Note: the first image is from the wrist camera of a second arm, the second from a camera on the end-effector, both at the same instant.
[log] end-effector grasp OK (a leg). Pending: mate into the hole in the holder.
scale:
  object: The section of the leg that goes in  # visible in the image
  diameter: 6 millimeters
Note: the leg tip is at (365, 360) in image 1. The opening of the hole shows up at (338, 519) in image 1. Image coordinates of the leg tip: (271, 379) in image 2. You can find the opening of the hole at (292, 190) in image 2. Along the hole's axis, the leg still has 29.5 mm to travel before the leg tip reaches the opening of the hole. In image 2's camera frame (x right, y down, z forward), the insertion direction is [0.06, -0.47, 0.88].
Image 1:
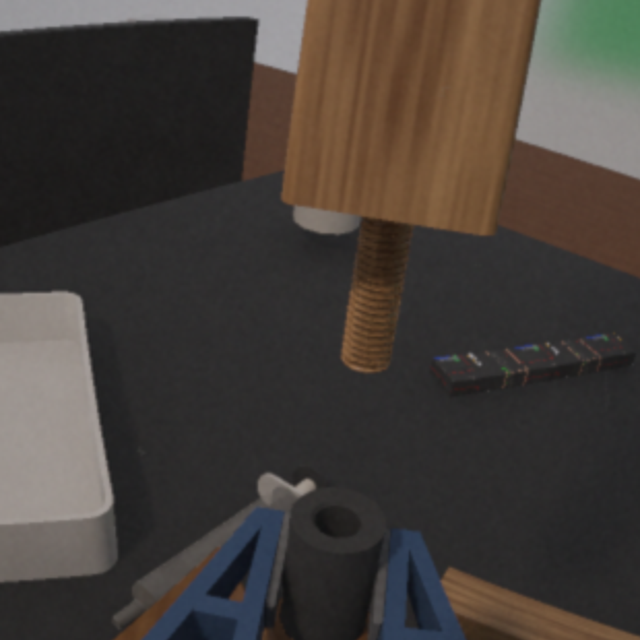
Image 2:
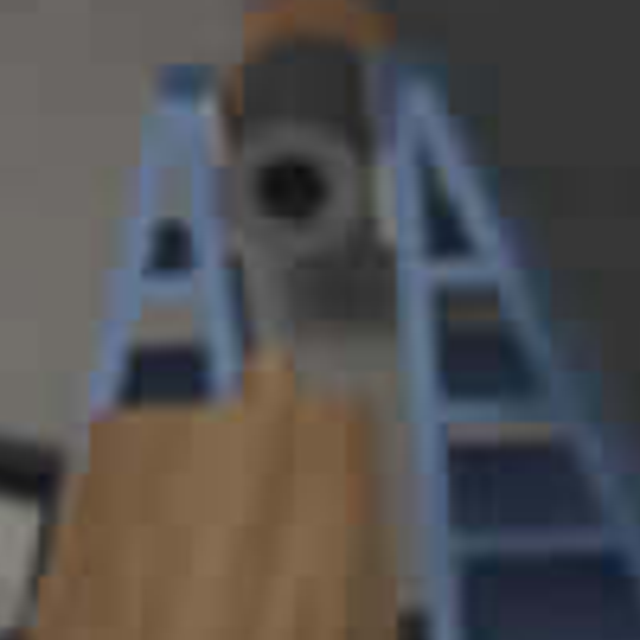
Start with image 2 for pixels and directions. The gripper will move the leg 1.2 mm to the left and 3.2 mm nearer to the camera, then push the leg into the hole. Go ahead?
Yes. It's already straight, so go ahead.
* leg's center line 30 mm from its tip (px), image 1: (404, 115)
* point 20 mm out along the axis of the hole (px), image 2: (273, 290)
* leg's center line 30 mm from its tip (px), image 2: (235, 585)
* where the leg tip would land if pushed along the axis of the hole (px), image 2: (299, 223)
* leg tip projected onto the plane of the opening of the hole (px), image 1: (337, 535)
